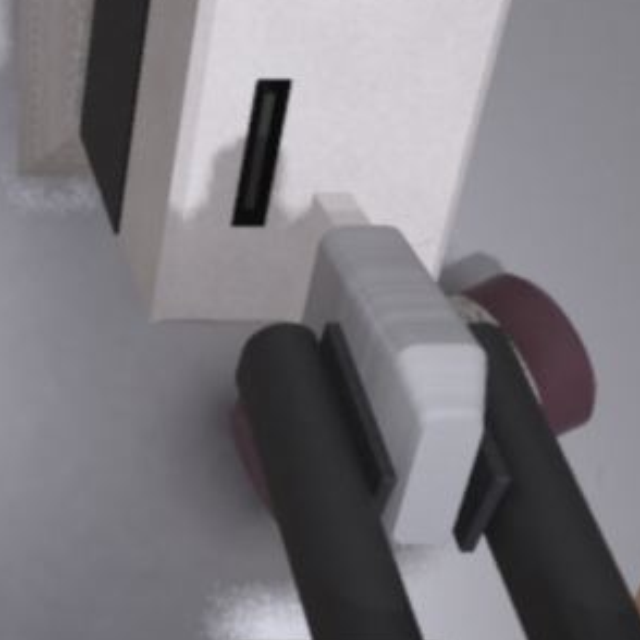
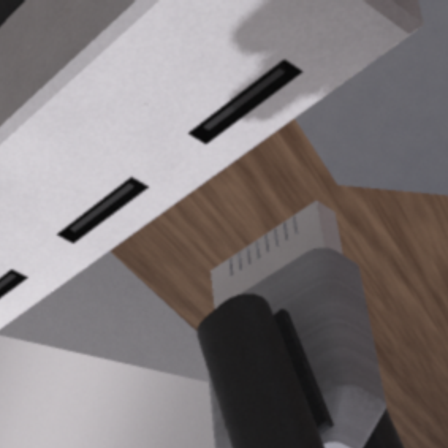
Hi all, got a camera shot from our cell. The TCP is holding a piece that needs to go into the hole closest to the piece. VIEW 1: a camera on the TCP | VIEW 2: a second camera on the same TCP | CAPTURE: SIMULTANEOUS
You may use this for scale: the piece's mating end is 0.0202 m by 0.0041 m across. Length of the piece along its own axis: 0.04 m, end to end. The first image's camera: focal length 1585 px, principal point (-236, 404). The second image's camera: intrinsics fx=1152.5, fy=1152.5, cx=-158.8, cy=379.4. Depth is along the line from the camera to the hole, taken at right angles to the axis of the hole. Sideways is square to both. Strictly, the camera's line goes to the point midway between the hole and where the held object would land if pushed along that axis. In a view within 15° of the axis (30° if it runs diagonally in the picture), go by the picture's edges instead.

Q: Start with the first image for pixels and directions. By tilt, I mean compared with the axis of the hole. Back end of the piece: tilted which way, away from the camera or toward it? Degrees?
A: Away from the camera, 2°

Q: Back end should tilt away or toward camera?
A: toward

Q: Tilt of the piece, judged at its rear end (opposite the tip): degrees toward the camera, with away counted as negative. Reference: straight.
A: -2°

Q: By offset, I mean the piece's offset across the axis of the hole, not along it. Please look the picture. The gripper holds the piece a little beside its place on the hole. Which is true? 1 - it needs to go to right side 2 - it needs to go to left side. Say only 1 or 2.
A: 1

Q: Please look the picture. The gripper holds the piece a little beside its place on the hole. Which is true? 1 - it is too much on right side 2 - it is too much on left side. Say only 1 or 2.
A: 2
